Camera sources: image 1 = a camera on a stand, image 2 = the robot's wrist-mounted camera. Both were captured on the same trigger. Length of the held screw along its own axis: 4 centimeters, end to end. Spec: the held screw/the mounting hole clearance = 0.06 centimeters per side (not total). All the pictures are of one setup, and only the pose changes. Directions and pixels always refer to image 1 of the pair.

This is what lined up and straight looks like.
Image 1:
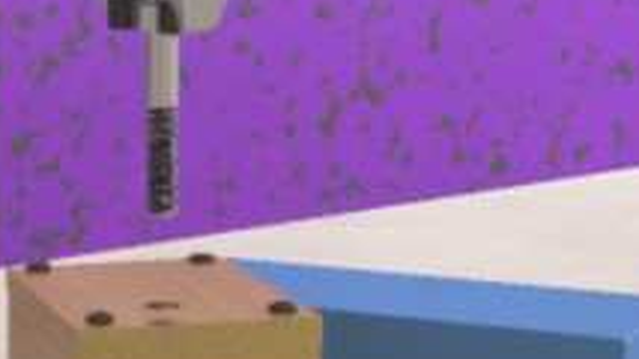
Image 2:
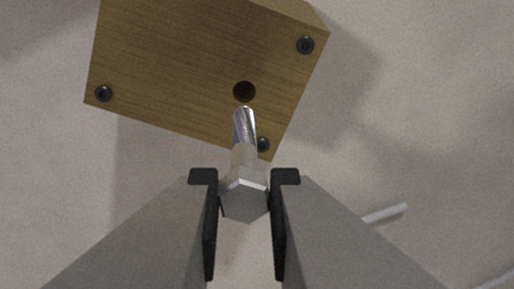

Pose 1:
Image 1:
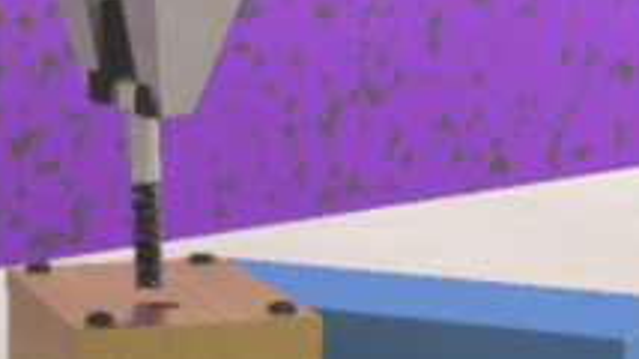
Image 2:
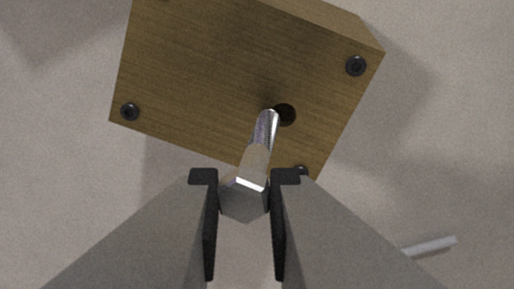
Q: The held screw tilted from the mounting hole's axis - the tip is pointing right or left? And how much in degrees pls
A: right, 3 deg
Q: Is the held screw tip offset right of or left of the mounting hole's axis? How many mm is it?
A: left, 2.2 mm
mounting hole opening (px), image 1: [162, 305]

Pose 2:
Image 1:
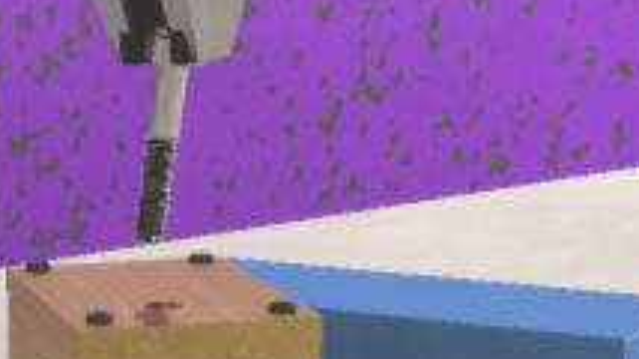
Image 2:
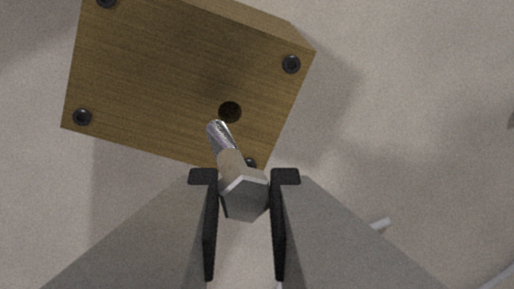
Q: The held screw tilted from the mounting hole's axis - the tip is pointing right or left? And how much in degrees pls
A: left, 8 deg
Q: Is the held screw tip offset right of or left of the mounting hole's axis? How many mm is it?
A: left, 2.5 mm
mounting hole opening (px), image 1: [162, 305]

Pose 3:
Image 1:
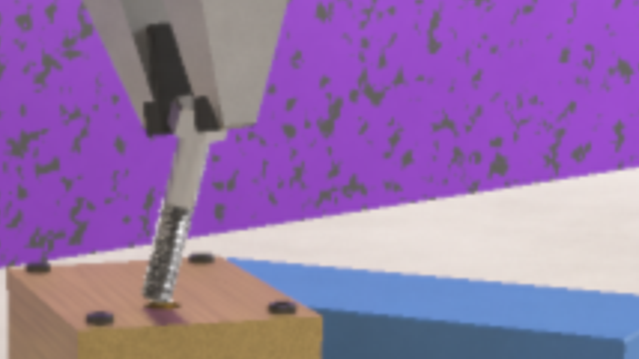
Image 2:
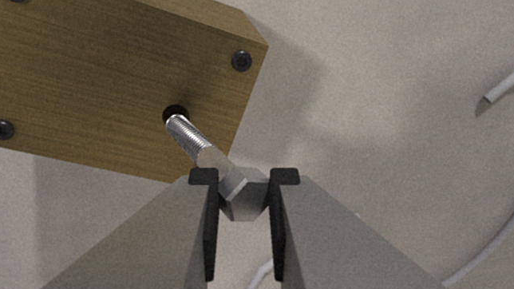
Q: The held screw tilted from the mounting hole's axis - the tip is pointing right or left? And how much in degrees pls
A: left, 12 deg
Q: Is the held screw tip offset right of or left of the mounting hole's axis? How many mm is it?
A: left, 1.1 mm
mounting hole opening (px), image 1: [162, 305]

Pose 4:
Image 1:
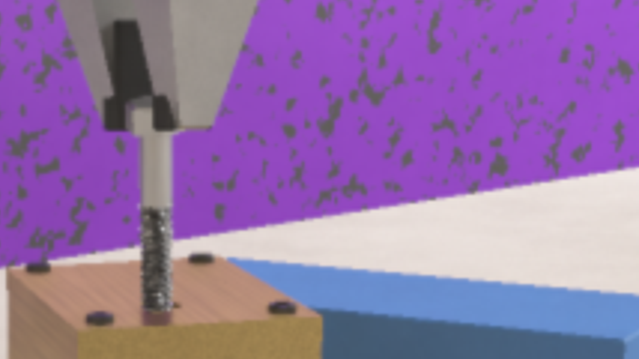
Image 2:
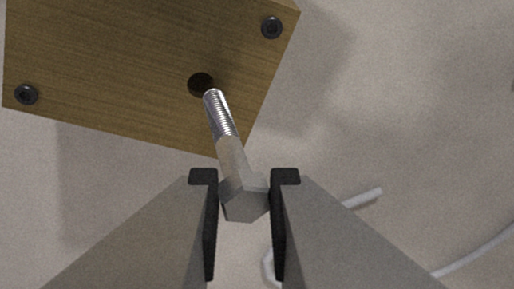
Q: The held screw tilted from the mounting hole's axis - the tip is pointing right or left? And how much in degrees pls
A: 0 deg
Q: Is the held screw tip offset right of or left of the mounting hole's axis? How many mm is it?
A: left, 1.0 mm
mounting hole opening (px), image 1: [162, 305]

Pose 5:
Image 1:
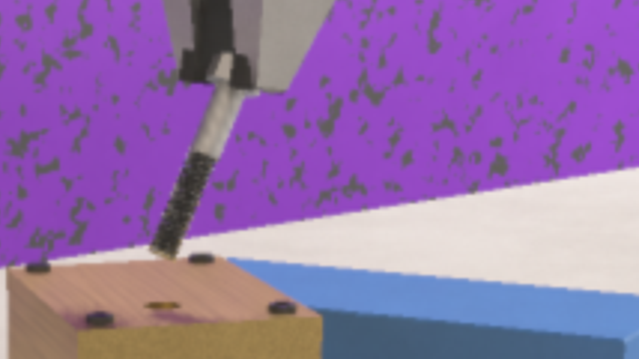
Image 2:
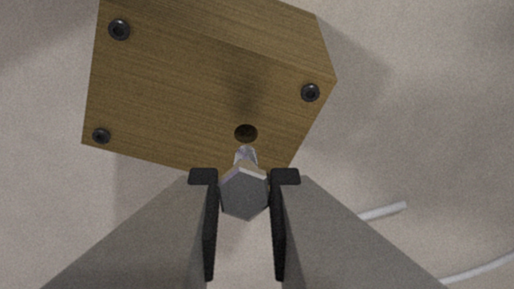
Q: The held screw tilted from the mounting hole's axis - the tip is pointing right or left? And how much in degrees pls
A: left, 22 deg
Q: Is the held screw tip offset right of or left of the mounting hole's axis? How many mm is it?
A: left, 0.2 mm
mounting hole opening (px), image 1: [162, 305]
